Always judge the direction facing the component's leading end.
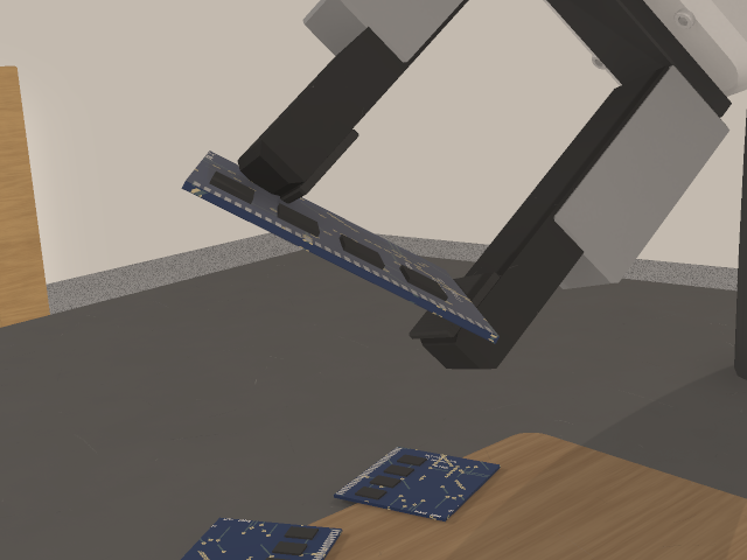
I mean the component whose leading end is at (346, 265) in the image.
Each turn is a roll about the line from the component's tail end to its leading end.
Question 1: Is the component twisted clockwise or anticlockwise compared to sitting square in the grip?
Anticlockwise
